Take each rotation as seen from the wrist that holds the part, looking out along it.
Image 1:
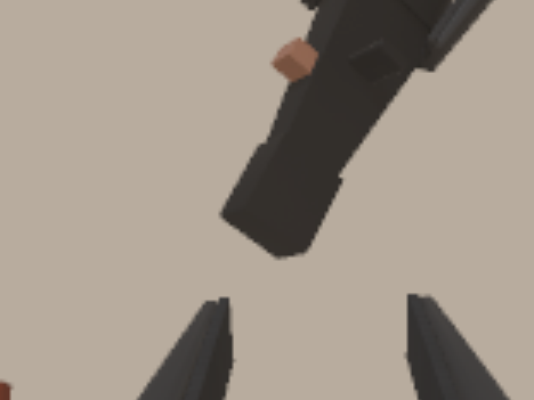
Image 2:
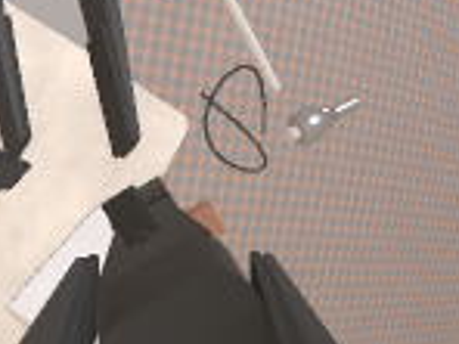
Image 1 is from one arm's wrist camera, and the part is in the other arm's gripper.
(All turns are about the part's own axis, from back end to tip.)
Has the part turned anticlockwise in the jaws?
yes
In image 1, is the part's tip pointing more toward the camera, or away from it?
toward
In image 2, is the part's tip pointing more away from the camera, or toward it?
away
